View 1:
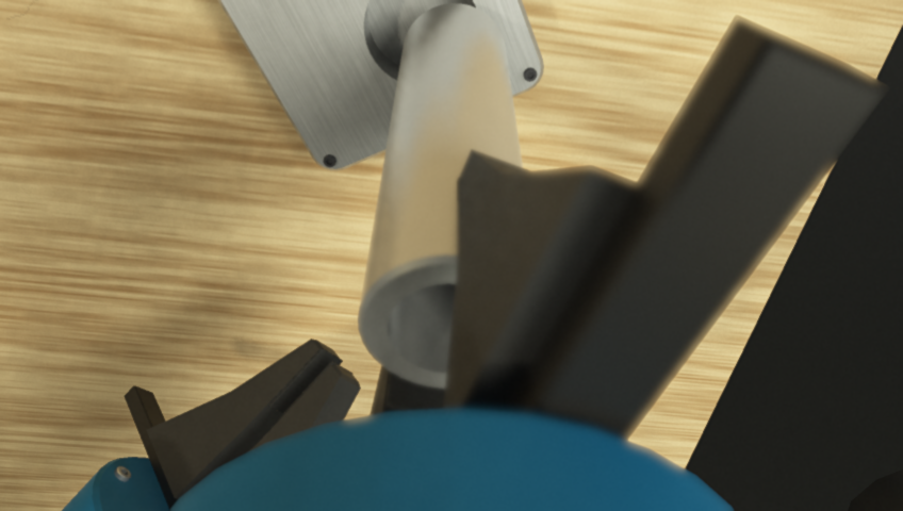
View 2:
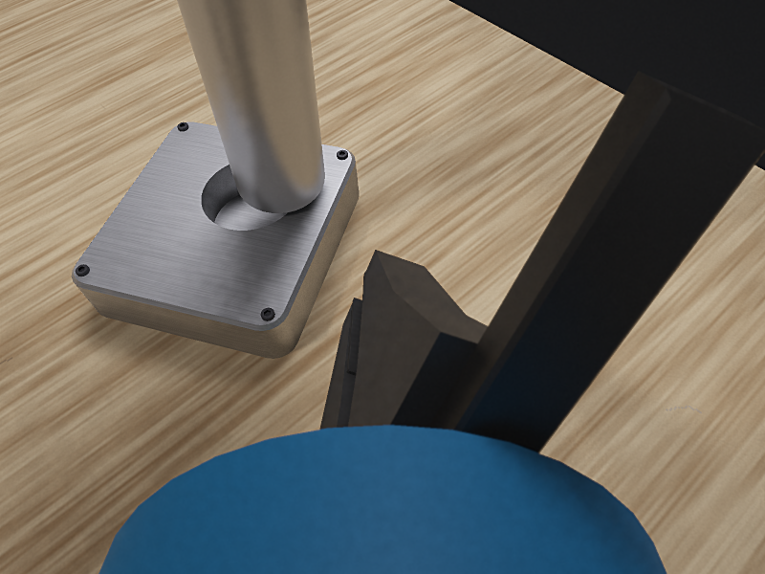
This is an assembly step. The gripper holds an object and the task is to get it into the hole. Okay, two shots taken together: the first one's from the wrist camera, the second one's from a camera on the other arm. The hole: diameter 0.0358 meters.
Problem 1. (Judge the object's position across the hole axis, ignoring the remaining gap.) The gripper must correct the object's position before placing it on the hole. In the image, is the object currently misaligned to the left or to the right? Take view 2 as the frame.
To the right
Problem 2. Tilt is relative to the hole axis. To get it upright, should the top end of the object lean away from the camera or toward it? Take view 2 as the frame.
away
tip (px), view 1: (454, 55)
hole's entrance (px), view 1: (421, 29)
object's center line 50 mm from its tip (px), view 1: (453, 134)
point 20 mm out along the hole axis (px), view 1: (421, 47)
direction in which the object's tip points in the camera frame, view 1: [0.01, -0.63, 0.78]
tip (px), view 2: (280, 177)
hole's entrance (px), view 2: (250, 192)
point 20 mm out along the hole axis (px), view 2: (236, 151)
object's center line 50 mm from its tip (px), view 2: (257, 65)
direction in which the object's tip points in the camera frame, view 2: [-0.01, 0.48, 0.88]
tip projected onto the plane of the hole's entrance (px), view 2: (282, 185)
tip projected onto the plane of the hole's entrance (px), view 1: (453, 51)
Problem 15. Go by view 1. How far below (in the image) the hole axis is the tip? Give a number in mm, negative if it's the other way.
6.8
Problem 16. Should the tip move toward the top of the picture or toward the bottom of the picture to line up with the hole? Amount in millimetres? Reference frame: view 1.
up, 6.8 mm
